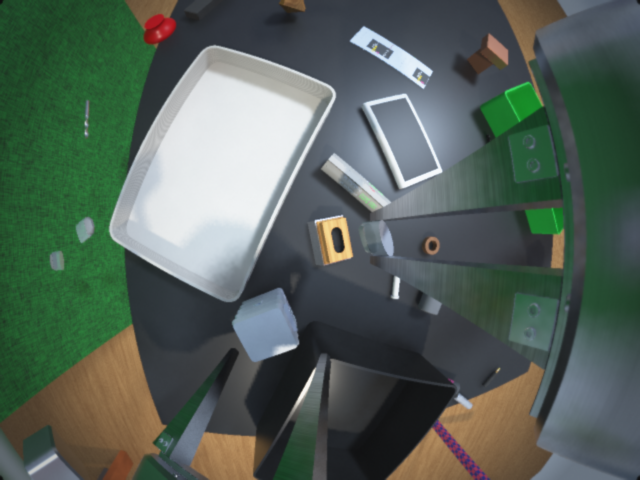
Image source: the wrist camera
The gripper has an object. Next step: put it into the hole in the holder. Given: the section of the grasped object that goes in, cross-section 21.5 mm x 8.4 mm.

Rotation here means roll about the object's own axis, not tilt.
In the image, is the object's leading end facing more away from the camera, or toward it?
away

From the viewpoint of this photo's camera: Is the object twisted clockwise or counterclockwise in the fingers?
counterclockwise

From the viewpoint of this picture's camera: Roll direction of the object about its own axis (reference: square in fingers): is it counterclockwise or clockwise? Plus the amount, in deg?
20.7 degrees counterclockwise
